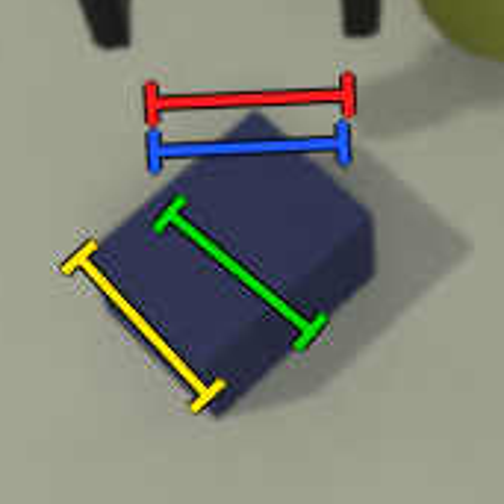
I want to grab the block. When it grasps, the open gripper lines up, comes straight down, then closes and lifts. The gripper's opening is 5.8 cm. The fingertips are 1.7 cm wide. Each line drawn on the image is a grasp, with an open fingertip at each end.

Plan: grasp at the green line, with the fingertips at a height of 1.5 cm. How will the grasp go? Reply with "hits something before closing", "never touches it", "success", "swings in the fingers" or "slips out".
success
